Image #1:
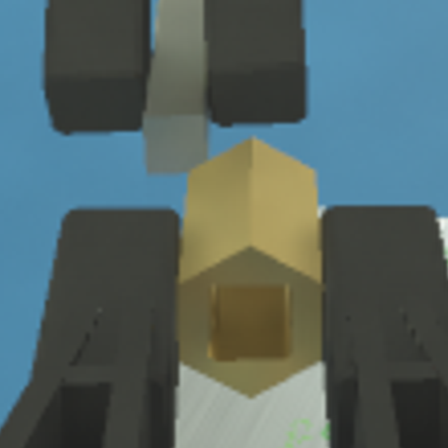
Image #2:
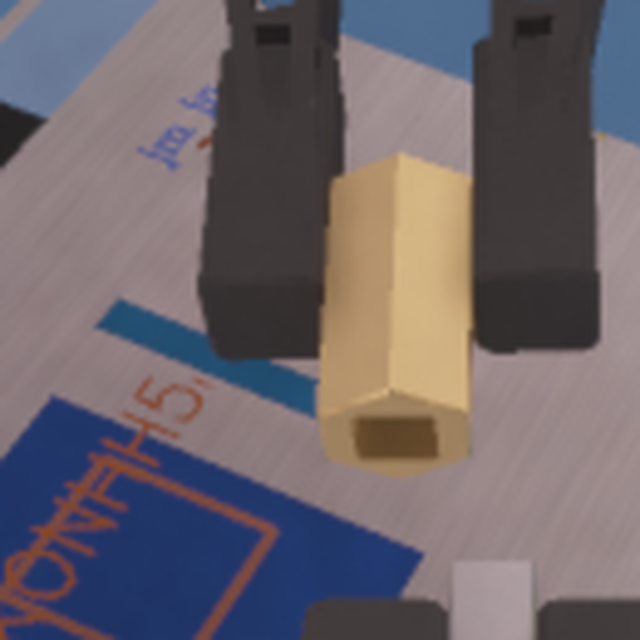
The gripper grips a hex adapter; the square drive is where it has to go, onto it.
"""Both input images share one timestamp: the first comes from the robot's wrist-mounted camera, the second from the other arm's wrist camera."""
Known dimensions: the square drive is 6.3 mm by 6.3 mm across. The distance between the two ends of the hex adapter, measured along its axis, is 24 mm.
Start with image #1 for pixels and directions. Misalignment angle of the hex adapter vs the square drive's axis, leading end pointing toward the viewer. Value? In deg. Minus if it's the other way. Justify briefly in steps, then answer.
If it were straight, the hex adapter would be seen about 26° from end-on
It's seen about 24° from end-on
Its tail end leans 26 - 24 = 2° toward the viewer, so its leading end points away from the viewer
Answer: -2
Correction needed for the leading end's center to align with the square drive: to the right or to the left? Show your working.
Leading end at (252, 203), square drive at (175, 145)
Gap along the axis ≈ 13.4 mm
Pushed straight on, it lands at (252, 143)
Its miss has a component of 76.4 px to the right
Scale that way ≈ 9.86 px/mm
Offset = 76.4 / 9.86 = 7.7 mm
Answer: Left
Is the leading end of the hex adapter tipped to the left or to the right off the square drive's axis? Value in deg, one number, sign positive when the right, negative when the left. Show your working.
Leading end at (252, 203)
20 mm back along its center line: (250, 302)
If it were straight, that would be at (253, 311)
The difference has a component of 2.9 px to the left
At about 11.83 px/mm, that's 2.9 / 11.83 = 0.2 mm
Its tail end leans asin(0.2 / 20) = 1° that way, so its leading end points to the right
Answer: 1
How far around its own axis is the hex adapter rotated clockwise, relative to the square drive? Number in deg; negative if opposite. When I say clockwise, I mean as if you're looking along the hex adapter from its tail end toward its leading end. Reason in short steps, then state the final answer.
Across its leading end, its midline runs from (189, 204) to (315, 203)
Matched to the square drive, that would run from (189, 206) to (315, 200)
So it's rolled about 3° clockwise
Answer: 3
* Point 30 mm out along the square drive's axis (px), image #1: (162, 292)
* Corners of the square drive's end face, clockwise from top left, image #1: (142, 117), (204, 114), (208, 172), (146, 175)
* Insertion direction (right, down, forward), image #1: [-0.03, -0.28, 0.96]
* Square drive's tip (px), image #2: (492, 582)
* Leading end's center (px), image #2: (395, 438)
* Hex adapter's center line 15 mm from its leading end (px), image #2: (401, 285)
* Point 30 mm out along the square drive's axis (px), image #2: (492, 273)
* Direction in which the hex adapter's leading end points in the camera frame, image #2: [-0.01, 0.81, -0.59]
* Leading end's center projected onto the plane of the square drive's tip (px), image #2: (390, 584)
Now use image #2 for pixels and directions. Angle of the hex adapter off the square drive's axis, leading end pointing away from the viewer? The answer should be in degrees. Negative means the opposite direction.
3
